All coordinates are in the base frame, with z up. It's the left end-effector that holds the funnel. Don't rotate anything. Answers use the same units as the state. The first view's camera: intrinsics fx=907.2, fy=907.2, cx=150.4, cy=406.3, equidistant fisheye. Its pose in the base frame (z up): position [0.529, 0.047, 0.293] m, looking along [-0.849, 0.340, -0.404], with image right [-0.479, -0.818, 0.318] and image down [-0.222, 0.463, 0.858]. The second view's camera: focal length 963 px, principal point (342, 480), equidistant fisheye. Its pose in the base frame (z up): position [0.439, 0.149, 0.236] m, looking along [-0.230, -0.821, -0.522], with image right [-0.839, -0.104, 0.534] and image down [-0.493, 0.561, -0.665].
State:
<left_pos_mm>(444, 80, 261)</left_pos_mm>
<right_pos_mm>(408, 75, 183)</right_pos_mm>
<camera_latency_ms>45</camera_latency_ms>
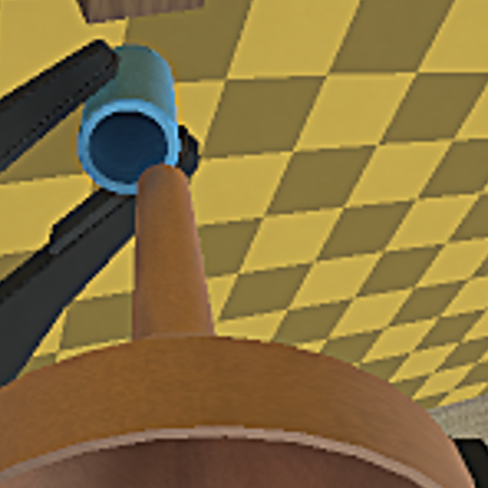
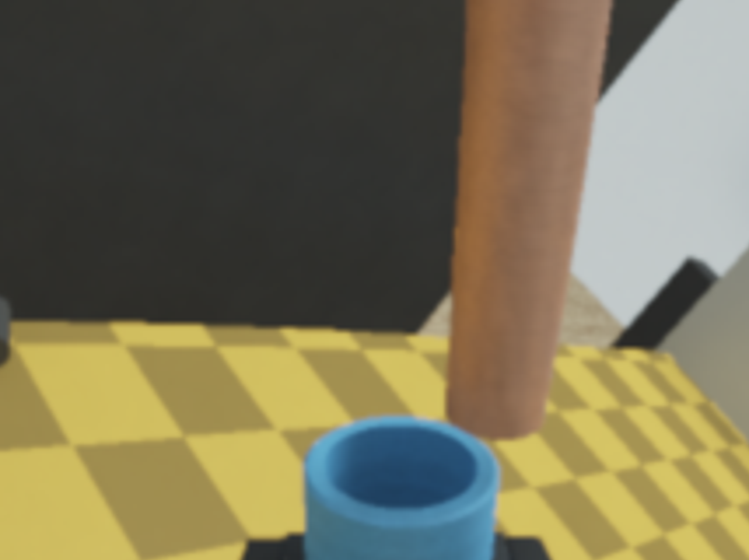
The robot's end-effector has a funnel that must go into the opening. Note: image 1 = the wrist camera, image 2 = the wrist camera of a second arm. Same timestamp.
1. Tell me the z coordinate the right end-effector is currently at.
183 mm

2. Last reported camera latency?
45 ms

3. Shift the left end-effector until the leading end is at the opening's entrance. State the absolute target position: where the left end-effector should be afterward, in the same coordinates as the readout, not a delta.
(448, 82, 253)
